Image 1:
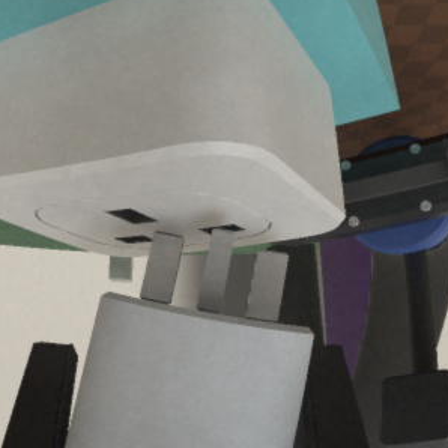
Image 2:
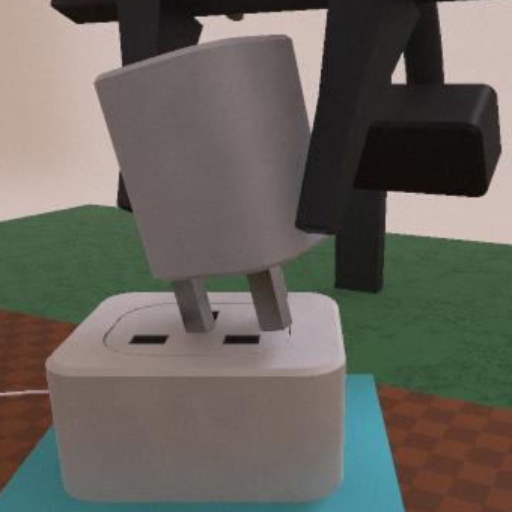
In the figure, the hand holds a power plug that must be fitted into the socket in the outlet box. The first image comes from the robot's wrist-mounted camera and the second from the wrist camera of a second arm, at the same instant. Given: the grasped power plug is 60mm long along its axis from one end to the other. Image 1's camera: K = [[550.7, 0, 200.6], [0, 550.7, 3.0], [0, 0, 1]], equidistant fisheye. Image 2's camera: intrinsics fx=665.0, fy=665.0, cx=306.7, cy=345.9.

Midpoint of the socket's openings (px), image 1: (153, 225)
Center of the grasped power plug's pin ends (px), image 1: (222, 238)
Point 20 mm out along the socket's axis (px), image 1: (150, 320)
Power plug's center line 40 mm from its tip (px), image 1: (181, 434)
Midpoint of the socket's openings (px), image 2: (201, 326)
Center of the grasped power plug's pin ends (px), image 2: (259, 314)
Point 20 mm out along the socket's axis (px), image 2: (196, 247)
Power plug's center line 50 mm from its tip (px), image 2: (205, 103)
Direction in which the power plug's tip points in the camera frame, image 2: [0.21, 0.92, 0.34]
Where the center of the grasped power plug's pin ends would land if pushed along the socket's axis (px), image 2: (259, 329)
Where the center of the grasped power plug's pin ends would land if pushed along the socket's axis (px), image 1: (222, 219)
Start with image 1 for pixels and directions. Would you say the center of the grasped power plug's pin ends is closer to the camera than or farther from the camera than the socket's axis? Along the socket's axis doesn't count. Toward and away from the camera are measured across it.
Closer
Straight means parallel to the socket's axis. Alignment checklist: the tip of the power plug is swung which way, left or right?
right
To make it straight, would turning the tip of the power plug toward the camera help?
No
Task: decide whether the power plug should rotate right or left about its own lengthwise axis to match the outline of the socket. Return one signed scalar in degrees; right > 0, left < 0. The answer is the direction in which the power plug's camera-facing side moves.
-28
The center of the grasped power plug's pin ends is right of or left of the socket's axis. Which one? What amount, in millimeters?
Right, 13.8 mm
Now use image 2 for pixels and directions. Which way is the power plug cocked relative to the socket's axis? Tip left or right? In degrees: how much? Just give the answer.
Right, 12 deg
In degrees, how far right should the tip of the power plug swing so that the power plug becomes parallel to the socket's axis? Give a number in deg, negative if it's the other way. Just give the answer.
-12
